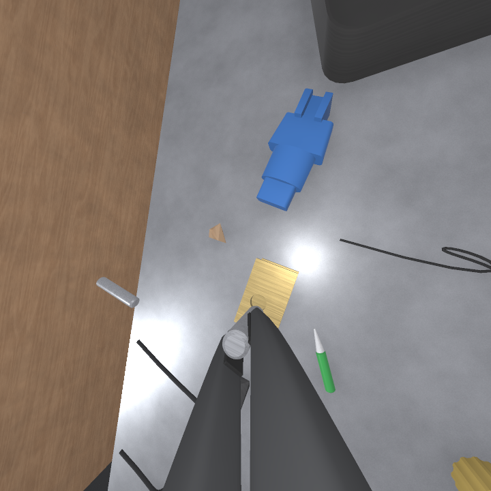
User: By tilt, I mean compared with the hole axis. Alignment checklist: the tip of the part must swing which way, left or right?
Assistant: right

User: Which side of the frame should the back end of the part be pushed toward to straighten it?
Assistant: Left

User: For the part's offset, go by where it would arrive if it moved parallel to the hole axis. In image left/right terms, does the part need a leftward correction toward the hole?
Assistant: Yes

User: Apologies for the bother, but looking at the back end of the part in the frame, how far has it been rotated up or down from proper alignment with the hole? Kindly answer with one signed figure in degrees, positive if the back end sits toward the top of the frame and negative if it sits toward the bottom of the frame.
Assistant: +3°

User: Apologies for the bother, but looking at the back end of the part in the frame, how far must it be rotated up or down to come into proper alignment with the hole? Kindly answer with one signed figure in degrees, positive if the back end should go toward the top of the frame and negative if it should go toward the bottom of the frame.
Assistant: -3°

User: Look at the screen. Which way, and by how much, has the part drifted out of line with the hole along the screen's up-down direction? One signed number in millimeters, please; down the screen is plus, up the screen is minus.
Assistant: +5.9 mm

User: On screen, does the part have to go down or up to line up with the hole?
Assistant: Up

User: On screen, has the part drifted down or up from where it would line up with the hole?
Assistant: Down
